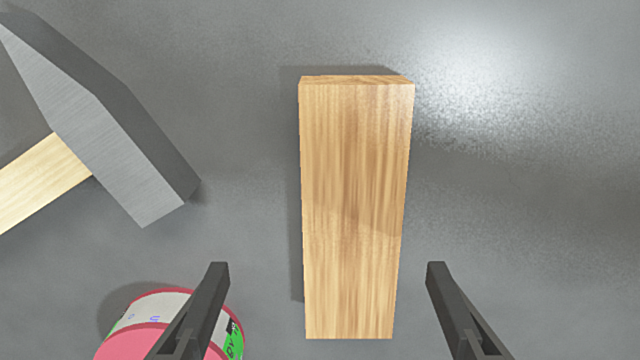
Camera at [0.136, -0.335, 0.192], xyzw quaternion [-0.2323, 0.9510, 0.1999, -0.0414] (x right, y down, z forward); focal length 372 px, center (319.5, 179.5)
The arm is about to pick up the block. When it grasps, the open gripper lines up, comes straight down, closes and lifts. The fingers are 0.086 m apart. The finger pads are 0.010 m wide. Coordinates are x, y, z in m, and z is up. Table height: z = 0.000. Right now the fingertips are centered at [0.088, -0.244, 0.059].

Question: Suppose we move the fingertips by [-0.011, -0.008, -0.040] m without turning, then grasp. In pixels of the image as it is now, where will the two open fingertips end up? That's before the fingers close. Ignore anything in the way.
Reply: [271, 223] and [433, 222]

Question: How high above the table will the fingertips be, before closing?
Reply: 0.019 m

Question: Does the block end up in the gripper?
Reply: Yes.

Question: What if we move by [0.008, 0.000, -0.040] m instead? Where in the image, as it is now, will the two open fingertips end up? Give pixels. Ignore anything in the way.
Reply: [232, 220] and [394, 219]

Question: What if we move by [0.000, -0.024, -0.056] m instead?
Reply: [269, 178] and [425, 177]
